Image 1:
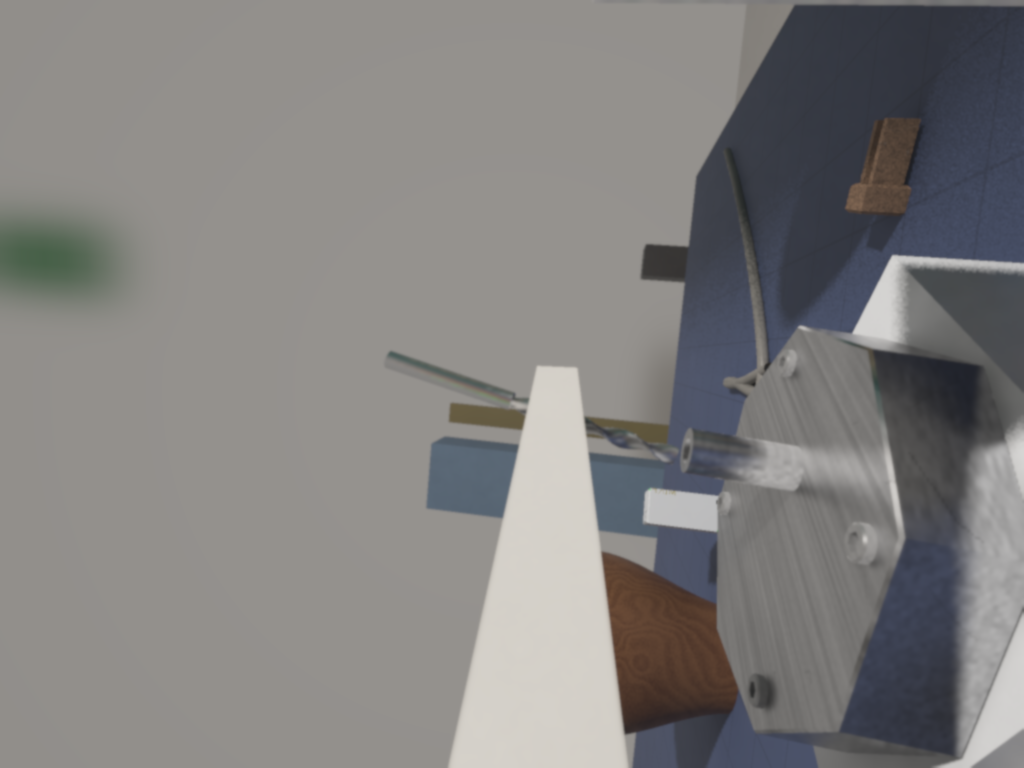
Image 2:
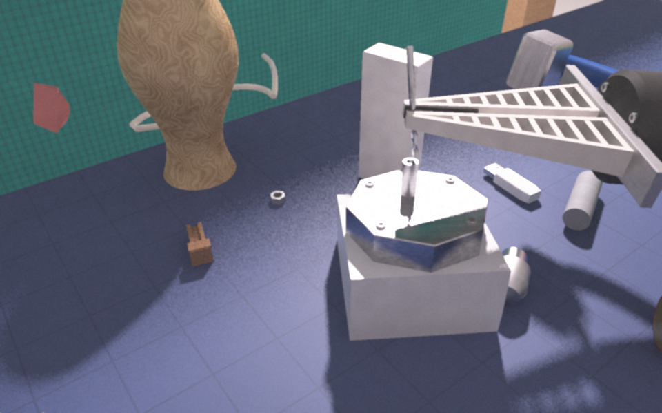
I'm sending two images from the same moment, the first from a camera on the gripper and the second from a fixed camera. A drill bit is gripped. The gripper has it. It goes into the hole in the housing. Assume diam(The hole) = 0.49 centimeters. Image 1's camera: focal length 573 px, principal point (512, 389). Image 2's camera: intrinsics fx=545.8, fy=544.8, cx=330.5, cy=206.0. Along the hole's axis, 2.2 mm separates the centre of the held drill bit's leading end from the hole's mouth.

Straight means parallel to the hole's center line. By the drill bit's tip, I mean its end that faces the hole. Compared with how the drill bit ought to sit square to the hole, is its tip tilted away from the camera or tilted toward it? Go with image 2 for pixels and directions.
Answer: Toward it
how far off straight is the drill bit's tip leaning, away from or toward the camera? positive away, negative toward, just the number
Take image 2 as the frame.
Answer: -6°
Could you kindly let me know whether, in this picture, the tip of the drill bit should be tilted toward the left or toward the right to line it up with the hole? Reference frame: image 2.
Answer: The tip should be tilted toward the left.
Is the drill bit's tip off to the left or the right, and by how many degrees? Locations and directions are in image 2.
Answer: The right, 7°
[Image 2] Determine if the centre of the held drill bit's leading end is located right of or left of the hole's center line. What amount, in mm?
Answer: 2.3 mm right
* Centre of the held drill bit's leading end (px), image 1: (675, 456)
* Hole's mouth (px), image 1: (686, 450)
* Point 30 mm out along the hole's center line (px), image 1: (531, 423)
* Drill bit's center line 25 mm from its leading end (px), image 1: (549, 413)
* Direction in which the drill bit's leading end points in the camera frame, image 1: [0.94, 0.32, -0.09]
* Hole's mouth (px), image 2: (410, 161)
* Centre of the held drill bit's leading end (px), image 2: (415, 157)
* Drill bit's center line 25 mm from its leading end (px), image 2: (413, 112)
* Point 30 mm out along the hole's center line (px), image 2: (414, 109)
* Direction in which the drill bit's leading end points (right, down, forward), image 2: [0.11, 0.89, 0.43]
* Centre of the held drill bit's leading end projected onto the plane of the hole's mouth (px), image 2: (415, 161)
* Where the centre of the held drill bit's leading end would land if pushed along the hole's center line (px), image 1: (687, 458)
